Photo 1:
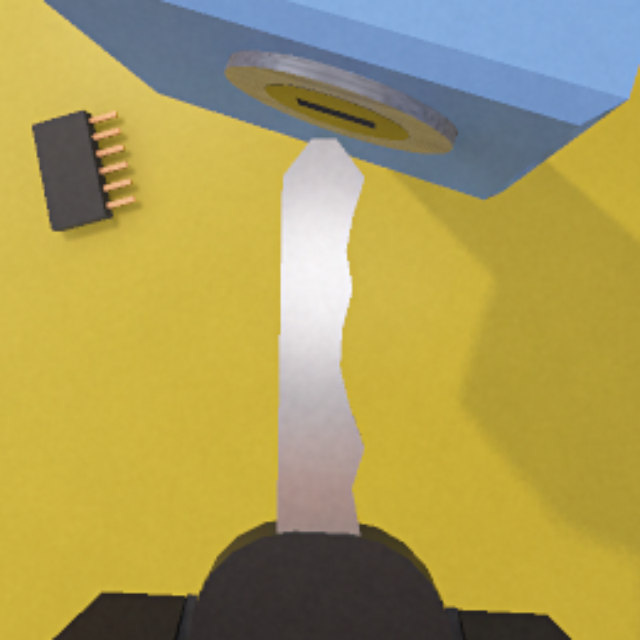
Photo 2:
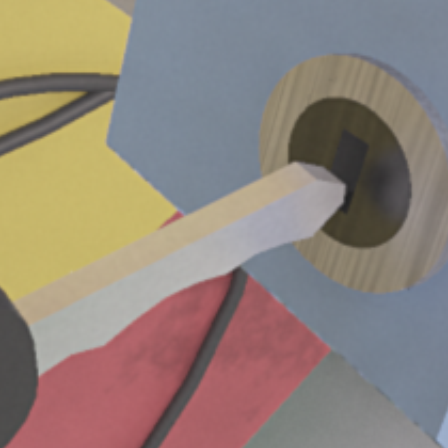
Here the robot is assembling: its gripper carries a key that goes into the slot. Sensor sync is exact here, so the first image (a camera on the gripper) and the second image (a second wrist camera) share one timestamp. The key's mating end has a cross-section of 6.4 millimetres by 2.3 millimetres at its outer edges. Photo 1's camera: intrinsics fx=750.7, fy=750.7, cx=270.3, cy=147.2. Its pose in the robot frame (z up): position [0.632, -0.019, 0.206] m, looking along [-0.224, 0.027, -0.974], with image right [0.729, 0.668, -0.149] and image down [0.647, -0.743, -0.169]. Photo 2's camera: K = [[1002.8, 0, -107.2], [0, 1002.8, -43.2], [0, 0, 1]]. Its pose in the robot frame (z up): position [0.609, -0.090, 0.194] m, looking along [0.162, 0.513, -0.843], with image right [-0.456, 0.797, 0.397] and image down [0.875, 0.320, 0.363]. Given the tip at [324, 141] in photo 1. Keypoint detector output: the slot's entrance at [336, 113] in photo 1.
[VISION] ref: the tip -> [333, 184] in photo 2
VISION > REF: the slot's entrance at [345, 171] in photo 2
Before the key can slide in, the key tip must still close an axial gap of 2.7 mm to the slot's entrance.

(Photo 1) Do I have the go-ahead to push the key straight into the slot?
No. Swing the key's tail end 18 degrees to the left and 2 degrees further from the camera, pivoting on its tip. Twist it 5 degrees anticlockwise, as seen from its tail end. Shift the key 0.12 cm further from the camera. Then slide it straight in.
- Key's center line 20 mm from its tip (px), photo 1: [321, 403]
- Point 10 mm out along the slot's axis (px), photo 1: [295, 229]
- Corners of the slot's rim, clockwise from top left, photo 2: [344, 128], [369, 144], [347, 215], [322, 197]
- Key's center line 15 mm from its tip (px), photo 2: [179, 263]
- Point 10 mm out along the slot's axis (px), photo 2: [253, 188]
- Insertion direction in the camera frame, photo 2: [0.91, -0.04, 0.41]
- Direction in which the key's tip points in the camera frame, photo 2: [0.90, -0.34, 0.27]
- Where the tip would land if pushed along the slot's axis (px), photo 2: [357, 180]
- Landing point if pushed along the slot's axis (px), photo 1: [335, 109]
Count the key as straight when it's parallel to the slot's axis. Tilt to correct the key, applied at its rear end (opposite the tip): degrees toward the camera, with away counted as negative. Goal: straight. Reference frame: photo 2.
13°
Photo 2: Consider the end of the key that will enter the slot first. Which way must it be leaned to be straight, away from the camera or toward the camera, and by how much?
Away from the camera, 13°
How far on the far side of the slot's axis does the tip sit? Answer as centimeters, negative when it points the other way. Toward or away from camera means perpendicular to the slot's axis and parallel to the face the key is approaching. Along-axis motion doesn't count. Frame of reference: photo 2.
-0.09
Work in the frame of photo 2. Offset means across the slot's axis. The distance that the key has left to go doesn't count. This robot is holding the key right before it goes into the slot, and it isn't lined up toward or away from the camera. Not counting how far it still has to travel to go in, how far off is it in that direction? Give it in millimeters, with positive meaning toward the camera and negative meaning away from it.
+0.9 mm
